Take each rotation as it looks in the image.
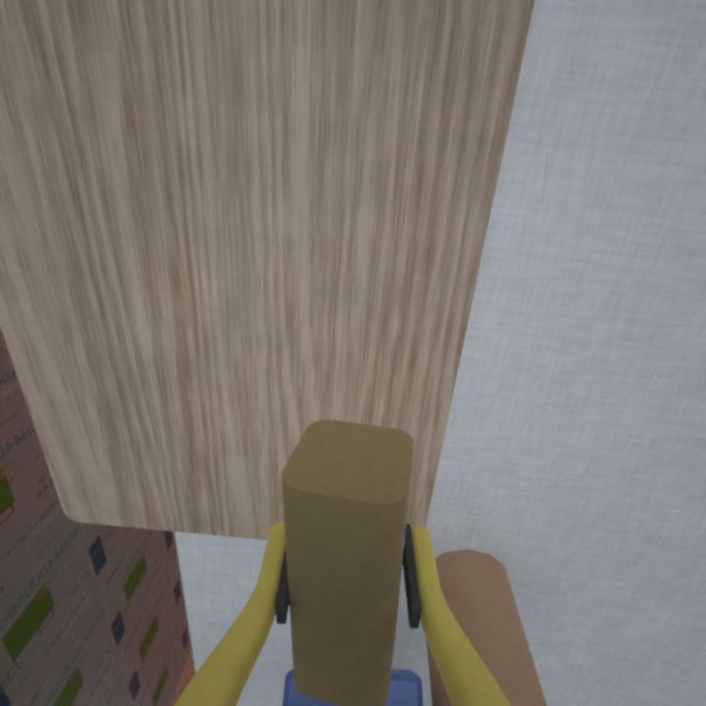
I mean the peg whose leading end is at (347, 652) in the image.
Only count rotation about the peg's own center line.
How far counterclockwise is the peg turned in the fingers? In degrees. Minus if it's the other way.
-12
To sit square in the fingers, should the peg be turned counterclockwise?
yes
